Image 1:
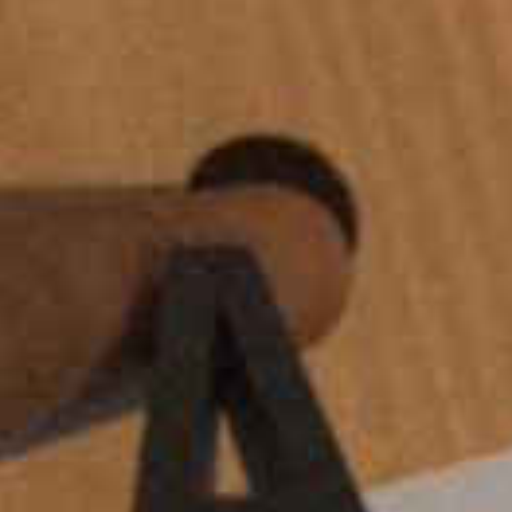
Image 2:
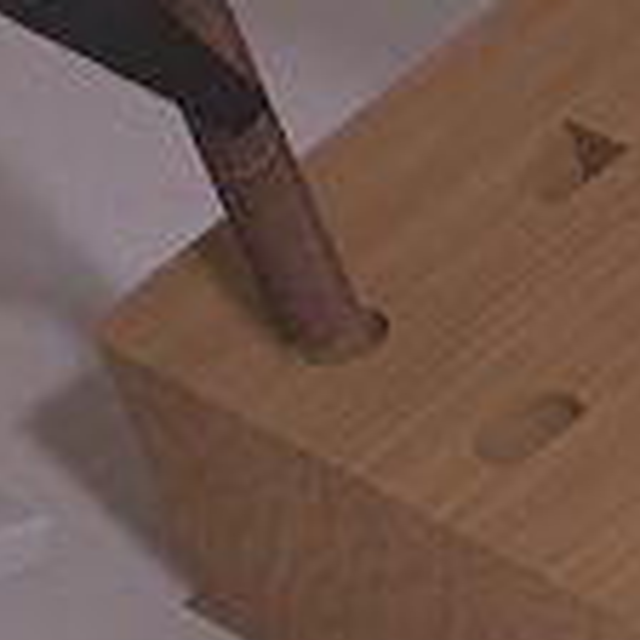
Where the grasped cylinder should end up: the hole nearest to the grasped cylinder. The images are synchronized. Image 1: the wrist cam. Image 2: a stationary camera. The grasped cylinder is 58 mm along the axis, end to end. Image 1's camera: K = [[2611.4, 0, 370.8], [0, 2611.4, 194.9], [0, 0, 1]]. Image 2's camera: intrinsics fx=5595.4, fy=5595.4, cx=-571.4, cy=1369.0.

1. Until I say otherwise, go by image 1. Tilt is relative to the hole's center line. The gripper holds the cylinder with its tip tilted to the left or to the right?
The tip is tilted to the right.
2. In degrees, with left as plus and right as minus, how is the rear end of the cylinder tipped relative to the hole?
+15°
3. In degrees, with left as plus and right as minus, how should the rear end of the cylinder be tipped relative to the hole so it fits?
-15°
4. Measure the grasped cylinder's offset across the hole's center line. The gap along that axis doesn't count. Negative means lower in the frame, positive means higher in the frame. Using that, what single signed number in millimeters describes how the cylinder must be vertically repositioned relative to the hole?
+2.2 mm
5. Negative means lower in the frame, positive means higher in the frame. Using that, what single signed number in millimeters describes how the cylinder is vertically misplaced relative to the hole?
-2.2 mm
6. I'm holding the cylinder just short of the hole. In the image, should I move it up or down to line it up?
up
